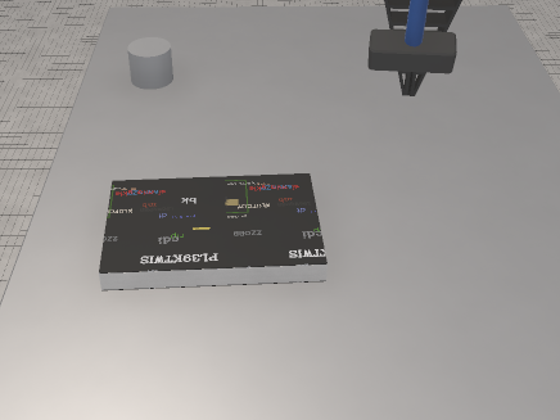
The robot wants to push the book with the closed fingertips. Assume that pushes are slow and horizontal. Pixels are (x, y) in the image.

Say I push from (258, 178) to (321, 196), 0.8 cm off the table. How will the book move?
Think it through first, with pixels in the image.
In the image, it goes mostly right.
The center of mass is at (212, 228).
The push's line passes above the center of mass.
Pushing right, above the center of mass, turns it clockwise.
Answer: It slides, and turns clockwise by about 10° (seen from above).
